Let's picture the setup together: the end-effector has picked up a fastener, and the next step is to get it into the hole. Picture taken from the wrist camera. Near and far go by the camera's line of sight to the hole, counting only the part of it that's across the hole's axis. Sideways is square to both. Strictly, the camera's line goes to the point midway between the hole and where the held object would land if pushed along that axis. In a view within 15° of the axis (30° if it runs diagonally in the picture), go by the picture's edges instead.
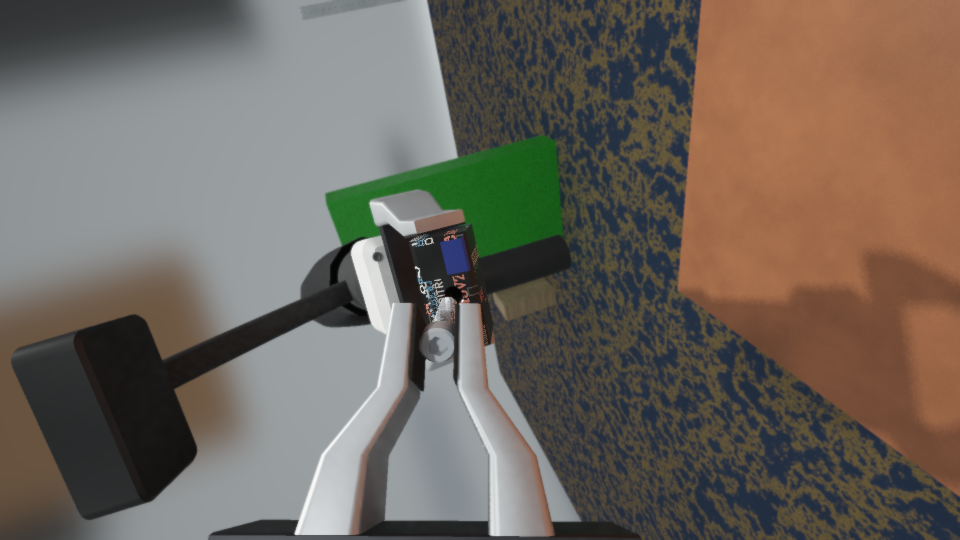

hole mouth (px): (453, 296)
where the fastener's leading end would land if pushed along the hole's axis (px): (457, 286)
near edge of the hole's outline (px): (457, 288)
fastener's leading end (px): (448, 305)
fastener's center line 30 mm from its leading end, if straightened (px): (431, 339)
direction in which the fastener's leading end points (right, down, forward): [0.00, -0.24, 0.97]
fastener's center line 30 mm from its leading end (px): (439, 340)
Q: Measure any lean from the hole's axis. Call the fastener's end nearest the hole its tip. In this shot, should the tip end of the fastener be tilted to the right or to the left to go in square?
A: It should be tilted to the right.
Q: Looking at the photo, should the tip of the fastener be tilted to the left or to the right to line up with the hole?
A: To the right.
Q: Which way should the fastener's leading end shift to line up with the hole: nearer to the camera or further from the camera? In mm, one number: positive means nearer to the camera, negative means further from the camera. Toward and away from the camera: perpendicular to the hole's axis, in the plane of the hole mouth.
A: -3.9
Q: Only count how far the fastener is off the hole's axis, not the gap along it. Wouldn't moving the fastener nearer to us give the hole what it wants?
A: No
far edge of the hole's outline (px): (449, 304)
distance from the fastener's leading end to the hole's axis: 3.9 mm
